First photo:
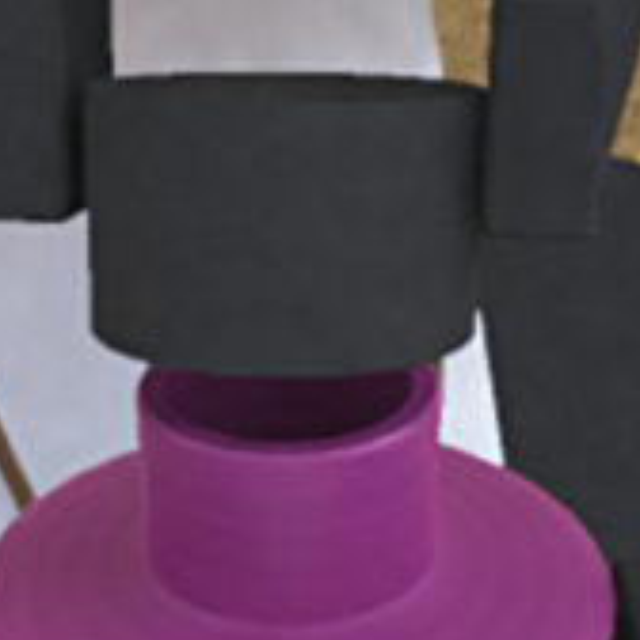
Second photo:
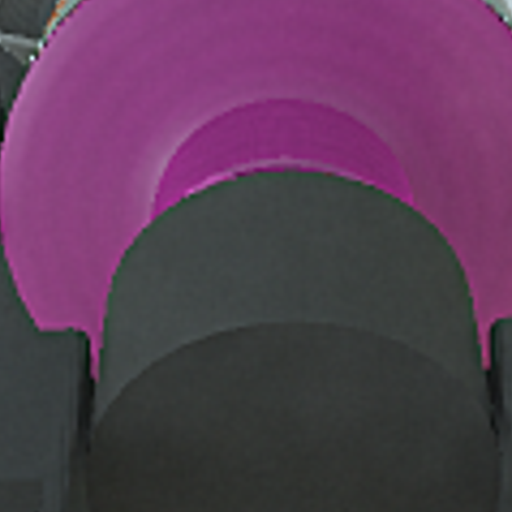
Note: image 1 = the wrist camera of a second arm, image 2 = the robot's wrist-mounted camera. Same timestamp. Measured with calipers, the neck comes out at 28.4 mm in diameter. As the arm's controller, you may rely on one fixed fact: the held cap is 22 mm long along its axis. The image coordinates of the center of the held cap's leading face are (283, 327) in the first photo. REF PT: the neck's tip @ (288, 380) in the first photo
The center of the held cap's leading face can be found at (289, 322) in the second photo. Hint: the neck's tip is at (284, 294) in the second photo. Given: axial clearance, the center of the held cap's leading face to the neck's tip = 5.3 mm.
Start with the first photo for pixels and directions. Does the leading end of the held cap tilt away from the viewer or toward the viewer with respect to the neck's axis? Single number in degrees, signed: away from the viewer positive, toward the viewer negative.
-11
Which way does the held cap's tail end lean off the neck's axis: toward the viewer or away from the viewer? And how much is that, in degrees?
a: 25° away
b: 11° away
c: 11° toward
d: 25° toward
b
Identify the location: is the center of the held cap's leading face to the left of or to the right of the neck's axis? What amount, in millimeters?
0 mm
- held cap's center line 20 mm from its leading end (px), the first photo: (285, 105)
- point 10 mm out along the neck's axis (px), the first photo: (286, 281)
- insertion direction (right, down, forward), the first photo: [0.01, 0.89, 0.46]
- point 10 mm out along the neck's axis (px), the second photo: (285, 343)
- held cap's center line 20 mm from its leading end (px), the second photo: (293, 471)
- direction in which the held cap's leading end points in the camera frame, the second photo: [-0.02, -0.51, 0.86]
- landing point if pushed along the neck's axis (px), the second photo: (289, 297)
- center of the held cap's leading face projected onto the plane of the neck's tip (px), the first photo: (284, 379)
